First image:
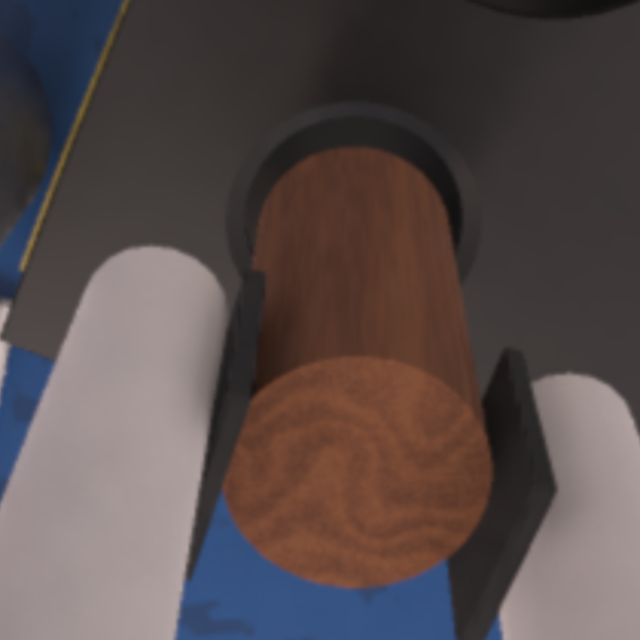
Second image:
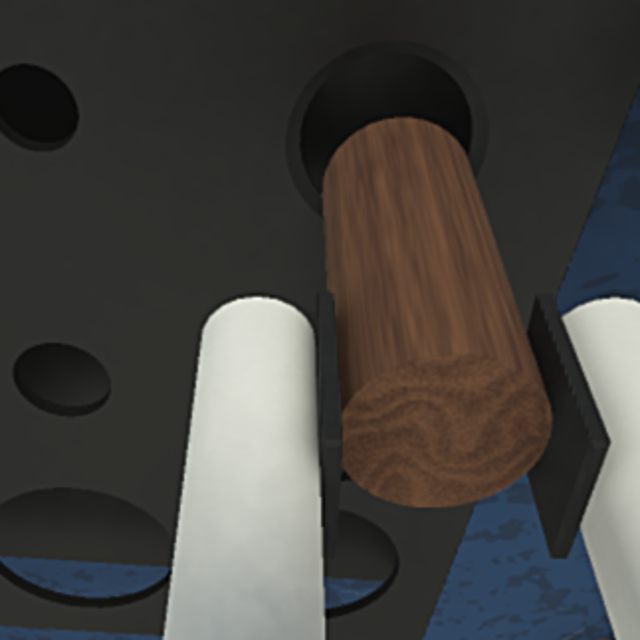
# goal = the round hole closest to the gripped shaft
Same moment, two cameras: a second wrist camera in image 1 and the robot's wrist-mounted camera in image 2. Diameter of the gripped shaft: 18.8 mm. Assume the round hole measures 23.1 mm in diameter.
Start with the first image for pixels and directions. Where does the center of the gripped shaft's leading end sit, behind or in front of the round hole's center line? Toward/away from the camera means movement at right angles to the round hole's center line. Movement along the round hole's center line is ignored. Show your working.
The first image: tip at (353, 237), round hole at (353, 225)
The second image: tip at (396, 190), round hole at (386, 145)
Let g be the gap along the axis, d the offset away from the first image's camera, and s the offset to the right in the first image
s ≈ -0.1 mm
In the first image it looks 1.2 mm out along the axis: 0.36 g + 0.93 d = 1.2
In the second image it looks 5.5 mm out along the axis: 0.43 g - 0.9 d + 0.08 s = 5.5
Solving: g = 8.6 mm, d = -2.0 mm
So: in front

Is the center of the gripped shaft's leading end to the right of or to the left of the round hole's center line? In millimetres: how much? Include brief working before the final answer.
Tip at (353, 237), round hole at (353, 225)
Gap along the axis ≈ 8.7 mm
Pushed straight in, it lands at (353, 207)
Its miss has a component of 0.5 px to the left
Scale that way ≈ 9.6 px/mm
Offset = 0.5 / 9.6 = 0.1 mm
So: left, 0.1 mm
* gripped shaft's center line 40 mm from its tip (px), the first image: (356, 442)
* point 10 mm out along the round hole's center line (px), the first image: (354, 262)
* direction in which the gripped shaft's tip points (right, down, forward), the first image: [-0.04, -0.50, 0.87]
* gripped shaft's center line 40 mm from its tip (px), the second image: (435, 400)
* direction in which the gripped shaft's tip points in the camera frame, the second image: [0.00, -0.69, 0.73]
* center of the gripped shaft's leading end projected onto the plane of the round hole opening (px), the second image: (390, 159)
